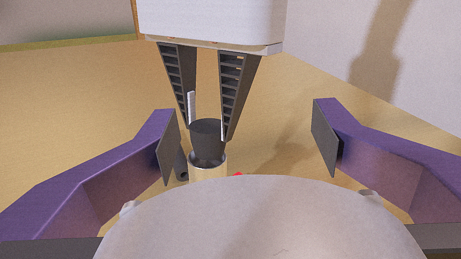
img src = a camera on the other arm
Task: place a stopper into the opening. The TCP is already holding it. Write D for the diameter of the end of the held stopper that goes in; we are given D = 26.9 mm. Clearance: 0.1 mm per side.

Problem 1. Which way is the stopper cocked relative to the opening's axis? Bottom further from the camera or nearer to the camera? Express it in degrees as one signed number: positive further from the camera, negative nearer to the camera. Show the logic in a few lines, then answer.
Bottom at (209, 152)
20 mm back along its center line: (208, 129)
If it were straight, that would be at (208, 130)
The difference has a component of 1.8 px further from the camera
At about 0.73 px/mm, that's 1.8 / 0.73 = 2.5 mm
Its rear end leans asin(2.5 / 20) = 7° that way, so its bottom points nearer to the camera
Final answer: -7
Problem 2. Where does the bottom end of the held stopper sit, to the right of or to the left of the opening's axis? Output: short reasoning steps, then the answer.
Bottom at (209, 152), opening at (207, 156)
Gap along the axis ≈ 1.6 mm
Pushed straight in, it lands at (209, 154)
Its miss has a component of 2.3 px to the right
Scale that way ≈ 1.32 px/mm
Offset = 2.3 / 1.32 = 1.7 mm
Final answer: Right
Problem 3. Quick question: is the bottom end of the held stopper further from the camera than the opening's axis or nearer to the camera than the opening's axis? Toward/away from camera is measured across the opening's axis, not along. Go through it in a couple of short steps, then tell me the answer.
Bottom at (209, 152), opening at (207, 156)
Gap along the axis ≈ 1.6 mm
Pushed straight in, it lands at (209, 154)
Its miss has a component of 1.5 px further from the camera
Scale that way ≈ 0.8 px/mm
Offset = 1.5 / 0.8 = 1.9 mm
Final answer: Further
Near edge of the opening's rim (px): (207, 167)
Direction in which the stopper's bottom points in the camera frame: [-0.01, 0.91, 0.42]
